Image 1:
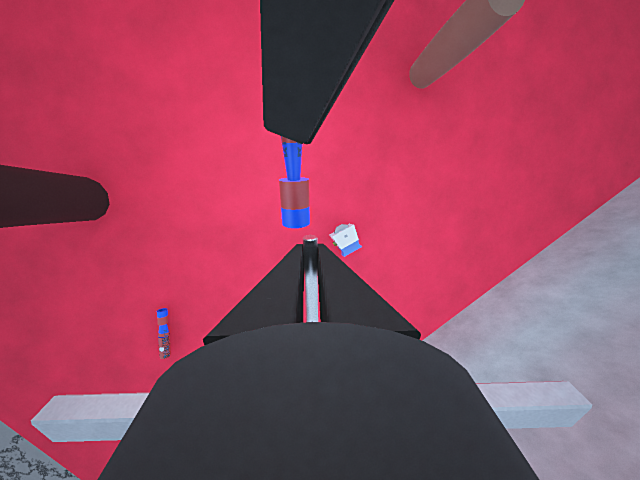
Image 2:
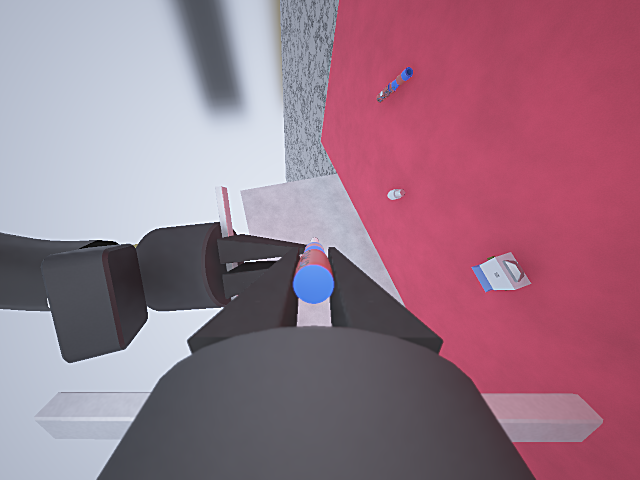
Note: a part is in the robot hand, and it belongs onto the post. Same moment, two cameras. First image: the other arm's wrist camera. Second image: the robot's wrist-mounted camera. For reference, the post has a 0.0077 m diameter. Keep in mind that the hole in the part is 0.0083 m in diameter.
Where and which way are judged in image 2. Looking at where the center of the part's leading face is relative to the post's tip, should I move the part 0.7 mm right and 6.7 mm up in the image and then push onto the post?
No. That move goes the wrong way. Shift the part 0.7 mm right and 6.7 mm down in the image. Then slide it straight on.
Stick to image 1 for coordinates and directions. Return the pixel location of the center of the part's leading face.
(296, 223)
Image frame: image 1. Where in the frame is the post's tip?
(309, 237)
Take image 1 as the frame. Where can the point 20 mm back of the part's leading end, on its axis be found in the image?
(294, 183)
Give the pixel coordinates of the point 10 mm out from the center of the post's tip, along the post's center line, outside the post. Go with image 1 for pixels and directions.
(309, 218)
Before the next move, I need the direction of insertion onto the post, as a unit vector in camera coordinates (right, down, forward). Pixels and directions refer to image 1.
[0.02, 0.92, 0.39]
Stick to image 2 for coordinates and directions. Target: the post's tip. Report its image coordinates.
(315, 258)
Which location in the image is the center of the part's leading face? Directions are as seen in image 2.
(314, 251)
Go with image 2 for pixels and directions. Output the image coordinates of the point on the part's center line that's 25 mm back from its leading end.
(314, 257)
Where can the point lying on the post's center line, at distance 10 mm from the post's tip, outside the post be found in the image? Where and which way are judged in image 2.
(315, 261)
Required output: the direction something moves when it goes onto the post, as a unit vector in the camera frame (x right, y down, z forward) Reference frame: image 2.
[0.01, -0.10, 1.00]
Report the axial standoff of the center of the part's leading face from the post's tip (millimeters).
7.4
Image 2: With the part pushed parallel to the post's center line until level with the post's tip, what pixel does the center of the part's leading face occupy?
(314, 249)
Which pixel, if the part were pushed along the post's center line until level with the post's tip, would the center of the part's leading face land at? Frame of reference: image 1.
(296, 237)
